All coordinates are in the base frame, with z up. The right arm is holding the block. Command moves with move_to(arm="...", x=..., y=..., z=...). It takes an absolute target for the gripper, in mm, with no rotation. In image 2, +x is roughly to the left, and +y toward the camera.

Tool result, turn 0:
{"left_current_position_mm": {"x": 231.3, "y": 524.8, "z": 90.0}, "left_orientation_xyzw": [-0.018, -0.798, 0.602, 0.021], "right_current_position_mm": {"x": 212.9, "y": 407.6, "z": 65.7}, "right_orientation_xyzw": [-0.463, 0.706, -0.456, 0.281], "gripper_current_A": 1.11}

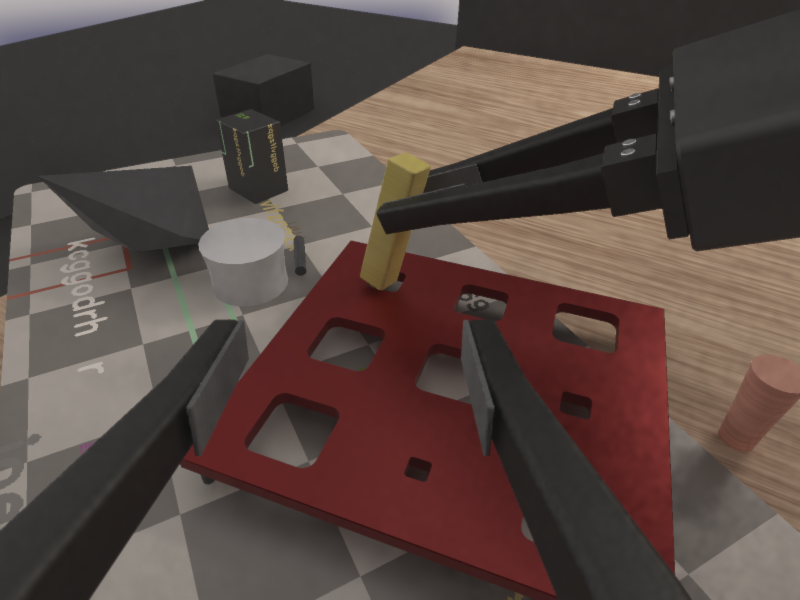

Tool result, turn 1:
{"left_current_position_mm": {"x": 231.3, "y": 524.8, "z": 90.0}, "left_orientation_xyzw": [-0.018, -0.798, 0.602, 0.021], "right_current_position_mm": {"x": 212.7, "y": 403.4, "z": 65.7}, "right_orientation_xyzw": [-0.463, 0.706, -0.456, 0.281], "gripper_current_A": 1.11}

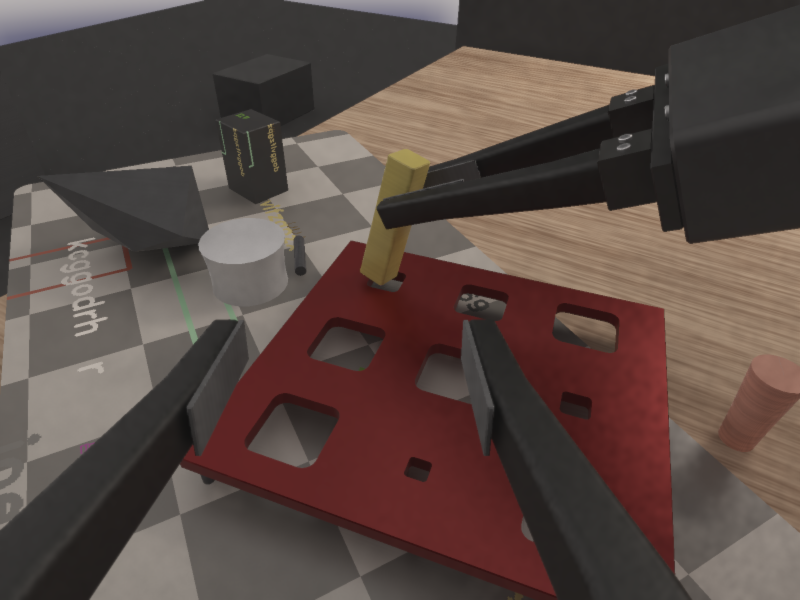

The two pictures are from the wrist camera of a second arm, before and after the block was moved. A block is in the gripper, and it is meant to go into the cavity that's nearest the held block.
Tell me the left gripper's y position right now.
524.8 mm
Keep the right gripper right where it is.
move_to(arm="right", x=212.7, y=403.4, z=65.7)
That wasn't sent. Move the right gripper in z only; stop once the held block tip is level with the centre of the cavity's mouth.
move_to(arm="right", x=212.7, y=403.4, z=62.9)
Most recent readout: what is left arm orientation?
[-0.018, -0.798, 0.602, 0.021]
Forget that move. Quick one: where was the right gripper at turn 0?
{"x": 212.9, "y": 407.6, "z": 65.7}
